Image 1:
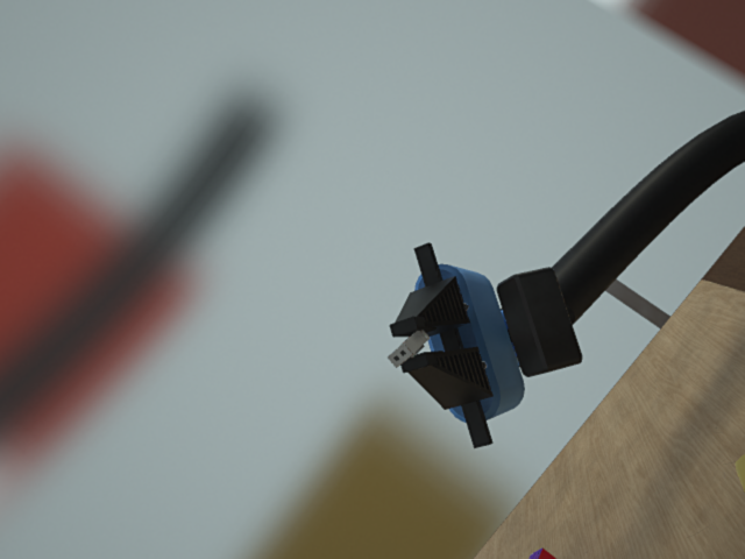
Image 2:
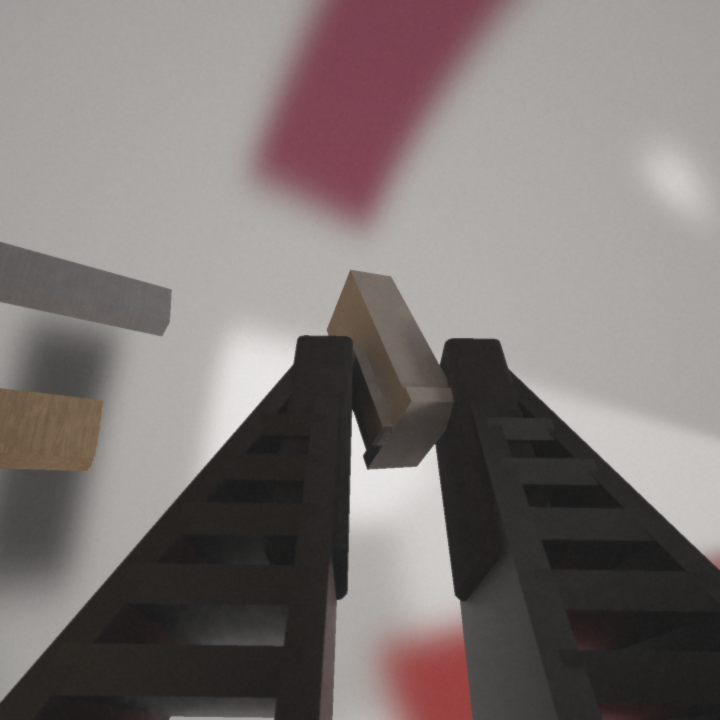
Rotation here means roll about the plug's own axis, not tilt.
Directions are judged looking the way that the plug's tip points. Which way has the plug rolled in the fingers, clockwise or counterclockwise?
clockwise
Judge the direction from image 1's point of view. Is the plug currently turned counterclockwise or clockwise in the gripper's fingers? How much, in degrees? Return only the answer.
20 deg counterclockwise
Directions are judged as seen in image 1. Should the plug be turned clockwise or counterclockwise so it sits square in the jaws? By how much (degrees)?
20 deg clockwise
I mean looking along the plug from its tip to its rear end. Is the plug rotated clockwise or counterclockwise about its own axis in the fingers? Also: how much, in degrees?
20 deg counterclockwise
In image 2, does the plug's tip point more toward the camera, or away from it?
away
